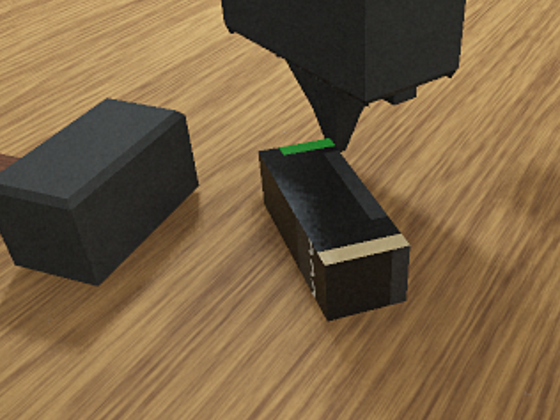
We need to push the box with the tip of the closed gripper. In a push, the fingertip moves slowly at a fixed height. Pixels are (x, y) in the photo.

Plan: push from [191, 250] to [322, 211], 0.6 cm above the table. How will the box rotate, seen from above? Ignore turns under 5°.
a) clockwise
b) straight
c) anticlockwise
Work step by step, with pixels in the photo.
In the photo, it goes mostly right.
The center of mass is at [328, 222]. Projected to the push's height, it's at [329, 239].
The push's line passes above the center of mass.
Pushing right, above the center of mass, turns it clockwise.
Answer: a
